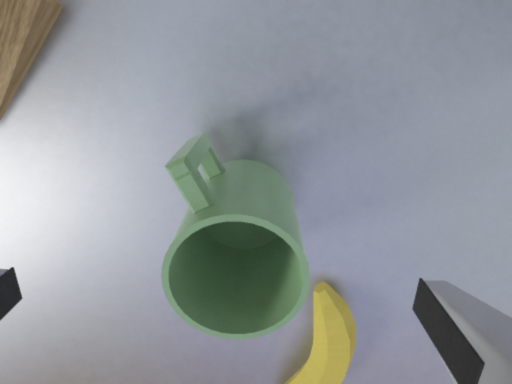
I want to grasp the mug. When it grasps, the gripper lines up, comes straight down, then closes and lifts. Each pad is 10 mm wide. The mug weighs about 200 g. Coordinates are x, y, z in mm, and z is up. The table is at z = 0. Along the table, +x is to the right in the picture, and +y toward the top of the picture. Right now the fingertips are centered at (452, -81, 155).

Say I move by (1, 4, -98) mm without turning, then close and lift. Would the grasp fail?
No

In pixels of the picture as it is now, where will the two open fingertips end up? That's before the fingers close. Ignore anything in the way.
(141, 164) and (341, 170)

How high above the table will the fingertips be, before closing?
57 mm
